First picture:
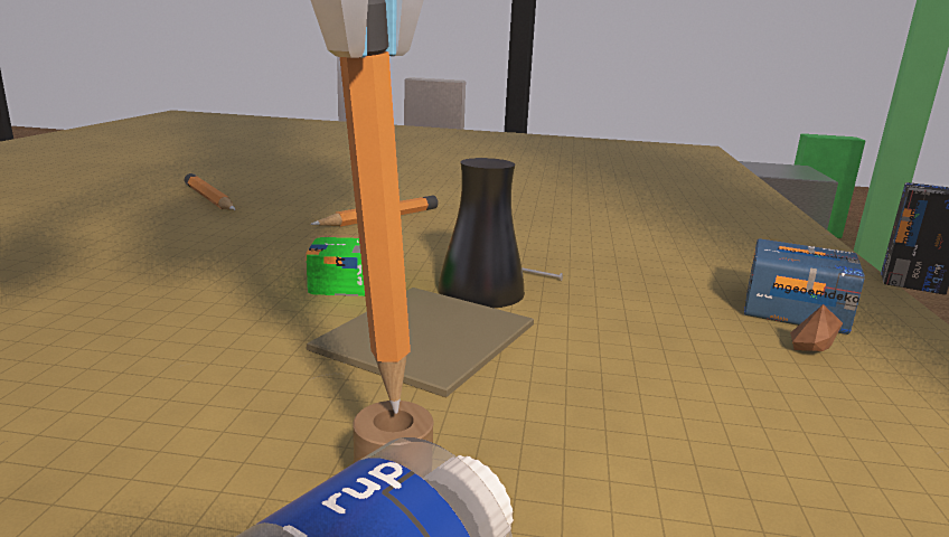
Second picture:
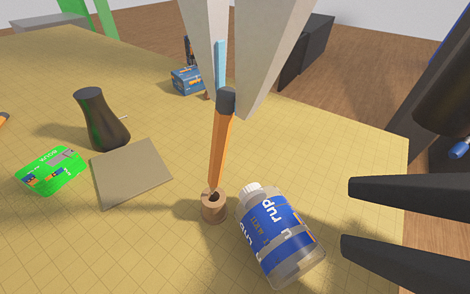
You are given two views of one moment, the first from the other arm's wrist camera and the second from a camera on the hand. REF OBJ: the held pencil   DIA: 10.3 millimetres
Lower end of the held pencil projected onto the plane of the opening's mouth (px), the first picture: [396, 417]
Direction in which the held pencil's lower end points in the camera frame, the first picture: [0.01, 0.88, 0.48]
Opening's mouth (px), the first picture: [393, 420]

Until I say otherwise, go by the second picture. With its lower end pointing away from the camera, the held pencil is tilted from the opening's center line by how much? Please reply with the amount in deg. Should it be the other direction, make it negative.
8

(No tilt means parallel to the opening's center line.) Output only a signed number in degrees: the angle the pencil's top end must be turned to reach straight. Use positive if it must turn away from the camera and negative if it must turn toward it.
8
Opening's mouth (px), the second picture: [213, 196]
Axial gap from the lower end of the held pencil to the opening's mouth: 2 mm
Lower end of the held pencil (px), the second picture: [212, 193]

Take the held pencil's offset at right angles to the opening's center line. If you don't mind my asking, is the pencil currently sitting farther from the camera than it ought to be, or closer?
farther

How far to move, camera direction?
1 mm toward the camera.
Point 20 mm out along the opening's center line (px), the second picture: [212, 182]
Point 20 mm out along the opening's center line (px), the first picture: [393, 355]
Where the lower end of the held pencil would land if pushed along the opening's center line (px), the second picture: [212, 195]
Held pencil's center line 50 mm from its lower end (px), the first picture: [381, 250]
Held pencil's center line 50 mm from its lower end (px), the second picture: [217, 160]
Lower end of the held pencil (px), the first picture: [396, 412]

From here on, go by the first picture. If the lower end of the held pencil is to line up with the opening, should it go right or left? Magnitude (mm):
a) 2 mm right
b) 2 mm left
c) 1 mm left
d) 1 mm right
c

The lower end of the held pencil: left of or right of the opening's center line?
Right

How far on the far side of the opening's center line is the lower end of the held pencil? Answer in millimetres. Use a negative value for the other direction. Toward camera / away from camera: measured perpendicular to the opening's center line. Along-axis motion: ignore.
1
